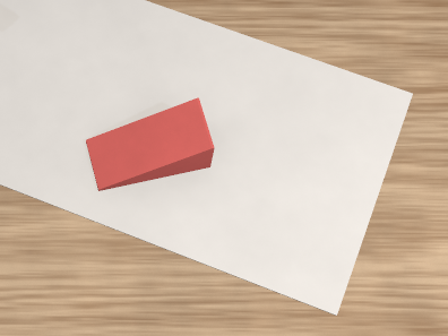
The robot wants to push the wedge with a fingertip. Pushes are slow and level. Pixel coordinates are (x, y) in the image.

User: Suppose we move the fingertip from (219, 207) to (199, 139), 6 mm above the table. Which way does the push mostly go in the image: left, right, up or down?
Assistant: up

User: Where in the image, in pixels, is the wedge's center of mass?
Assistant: (164, 144)

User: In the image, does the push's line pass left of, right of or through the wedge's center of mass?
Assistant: Right of it

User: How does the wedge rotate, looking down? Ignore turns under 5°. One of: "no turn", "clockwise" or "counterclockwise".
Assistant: counterclockwise
